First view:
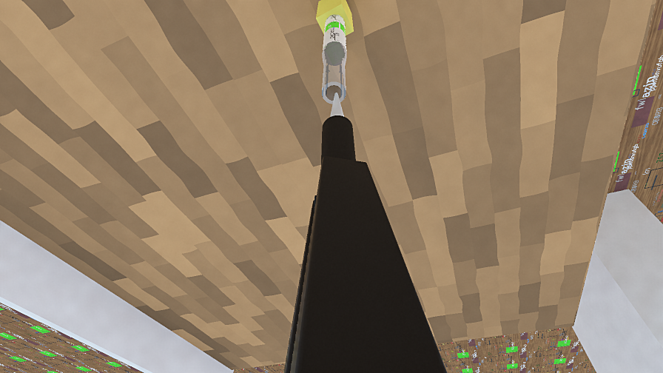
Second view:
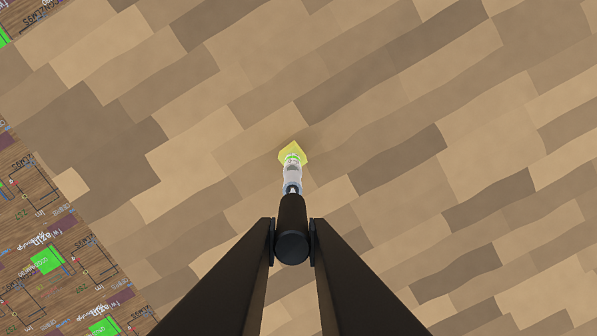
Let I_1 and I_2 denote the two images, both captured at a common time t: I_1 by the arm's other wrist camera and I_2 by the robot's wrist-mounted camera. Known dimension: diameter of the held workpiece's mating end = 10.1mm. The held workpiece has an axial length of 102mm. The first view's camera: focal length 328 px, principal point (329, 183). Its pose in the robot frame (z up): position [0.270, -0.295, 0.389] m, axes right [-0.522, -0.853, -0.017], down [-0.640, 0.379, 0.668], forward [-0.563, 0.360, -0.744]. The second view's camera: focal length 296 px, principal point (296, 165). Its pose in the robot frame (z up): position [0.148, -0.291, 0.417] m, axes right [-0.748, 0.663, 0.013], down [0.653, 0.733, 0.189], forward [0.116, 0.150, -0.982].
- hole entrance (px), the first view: (333, 93)
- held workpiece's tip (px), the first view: (336, 94)
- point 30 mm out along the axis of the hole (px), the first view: (333, 118)
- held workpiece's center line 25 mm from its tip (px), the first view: (336, 114)
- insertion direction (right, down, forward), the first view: [0.02, -0.67, 0.74]
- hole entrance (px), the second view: (292, 191)
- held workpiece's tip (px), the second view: (292, 189)
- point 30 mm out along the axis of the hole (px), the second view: (292, 203)
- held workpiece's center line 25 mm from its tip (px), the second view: (292, 198)
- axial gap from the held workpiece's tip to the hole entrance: 0 mm
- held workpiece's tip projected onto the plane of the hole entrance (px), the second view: (292, 189)
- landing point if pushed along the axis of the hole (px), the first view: (336, 93)
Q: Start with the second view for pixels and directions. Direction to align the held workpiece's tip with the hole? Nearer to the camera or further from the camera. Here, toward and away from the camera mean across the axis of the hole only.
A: further
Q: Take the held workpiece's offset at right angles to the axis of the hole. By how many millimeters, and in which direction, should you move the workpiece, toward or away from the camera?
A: 2 mm away from the camera
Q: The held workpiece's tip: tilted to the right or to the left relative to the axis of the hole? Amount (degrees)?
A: 0°
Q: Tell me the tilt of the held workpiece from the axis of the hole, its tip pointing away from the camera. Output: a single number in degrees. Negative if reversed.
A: 1
